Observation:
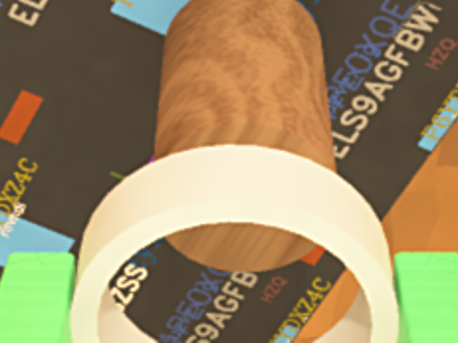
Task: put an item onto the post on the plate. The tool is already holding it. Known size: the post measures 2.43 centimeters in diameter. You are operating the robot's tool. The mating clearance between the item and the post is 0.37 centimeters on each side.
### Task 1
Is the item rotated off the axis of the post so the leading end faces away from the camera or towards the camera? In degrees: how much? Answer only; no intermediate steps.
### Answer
0°
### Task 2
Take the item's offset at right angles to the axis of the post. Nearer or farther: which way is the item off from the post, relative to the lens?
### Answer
Farther
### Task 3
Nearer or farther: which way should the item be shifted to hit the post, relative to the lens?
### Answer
Nearer
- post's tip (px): (244, 200)
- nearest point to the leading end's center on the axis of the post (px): (245, 249)
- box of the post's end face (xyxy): [150, 124, 338, 271]
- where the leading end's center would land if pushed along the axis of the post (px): (234, 217)
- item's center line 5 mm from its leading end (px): (234, 300)
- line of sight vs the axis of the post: 43°
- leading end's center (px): (234, 267)
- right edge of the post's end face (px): (339, 199)
